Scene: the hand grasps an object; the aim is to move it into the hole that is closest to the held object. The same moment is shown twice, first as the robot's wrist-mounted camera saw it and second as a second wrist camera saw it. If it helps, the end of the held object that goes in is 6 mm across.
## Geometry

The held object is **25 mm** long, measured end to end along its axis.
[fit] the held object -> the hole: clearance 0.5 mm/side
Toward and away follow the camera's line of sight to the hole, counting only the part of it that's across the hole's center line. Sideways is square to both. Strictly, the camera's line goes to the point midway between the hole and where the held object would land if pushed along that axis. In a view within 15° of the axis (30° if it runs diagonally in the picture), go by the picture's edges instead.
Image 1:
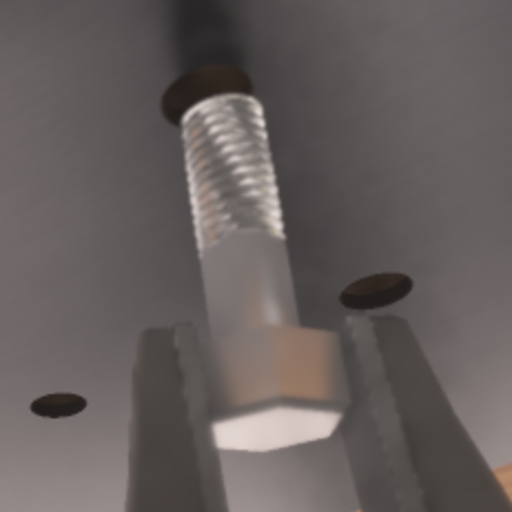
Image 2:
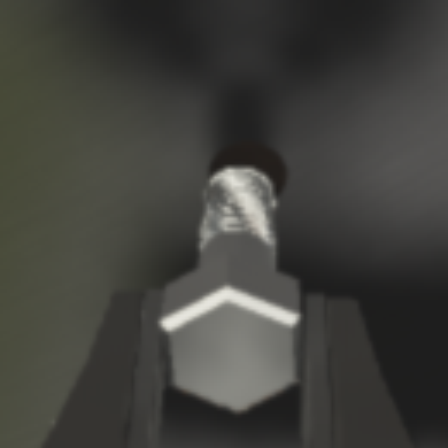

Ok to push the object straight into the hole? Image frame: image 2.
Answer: Not yet. Tilt the object's tail end 6 degrees further from the camera, pivoting on its leading end. Move the object 0.6 mm to the right and 0.7 mm nearer to the camera. Then push it straight in.
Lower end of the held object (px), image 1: [220, 116]
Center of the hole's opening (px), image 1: [206, 98]
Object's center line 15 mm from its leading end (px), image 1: [249, 295]
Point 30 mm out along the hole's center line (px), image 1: [273, 456]
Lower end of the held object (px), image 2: [239, 196]
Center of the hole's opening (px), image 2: [247, 175]
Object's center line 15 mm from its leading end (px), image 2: [235, 283]
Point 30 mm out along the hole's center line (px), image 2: [242, 405]
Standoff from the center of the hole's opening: 2.4 mm
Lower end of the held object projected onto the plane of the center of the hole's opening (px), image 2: [240, 181]
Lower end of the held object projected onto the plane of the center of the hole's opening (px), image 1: [216, 91]
